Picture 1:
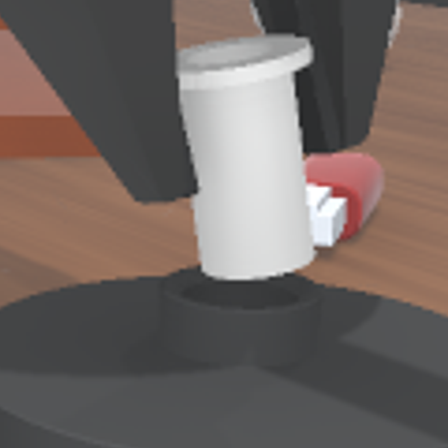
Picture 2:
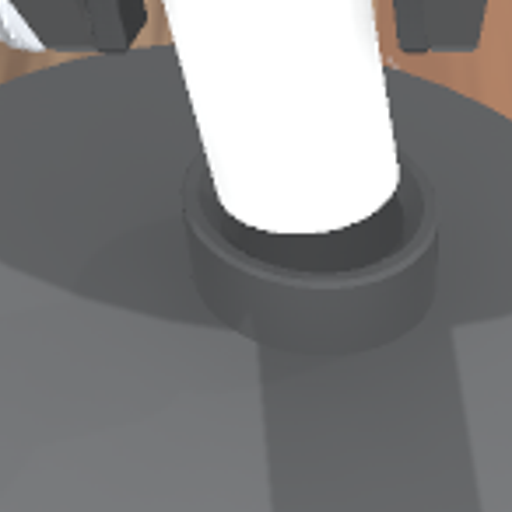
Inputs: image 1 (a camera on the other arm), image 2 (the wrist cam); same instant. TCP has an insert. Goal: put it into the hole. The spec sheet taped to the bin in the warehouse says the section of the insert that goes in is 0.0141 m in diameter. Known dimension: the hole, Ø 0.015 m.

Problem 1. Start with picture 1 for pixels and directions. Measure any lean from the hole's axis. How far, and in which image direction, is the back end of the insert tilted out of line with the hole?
10° to the left
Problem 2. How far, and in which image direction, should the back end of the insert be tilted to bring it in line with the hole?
10° to the right
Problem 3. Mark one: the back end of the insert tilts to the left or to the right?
left
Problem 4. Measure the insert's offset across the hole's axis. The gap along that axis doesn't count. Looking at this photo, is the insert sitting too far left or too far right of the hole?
It's sitting too far right.
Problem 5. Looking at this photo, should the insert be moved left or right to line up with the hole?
It should be moved left.
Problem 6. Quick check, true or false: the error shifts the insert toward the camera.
True
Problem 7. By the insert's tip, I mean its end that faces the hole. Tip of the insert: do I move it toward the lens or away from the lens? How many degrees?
Toward the lens, 2°
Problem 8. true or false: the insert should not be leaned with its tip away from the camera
true
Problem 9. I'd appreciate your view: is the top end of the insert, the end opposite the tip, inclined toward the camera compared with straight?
Yes
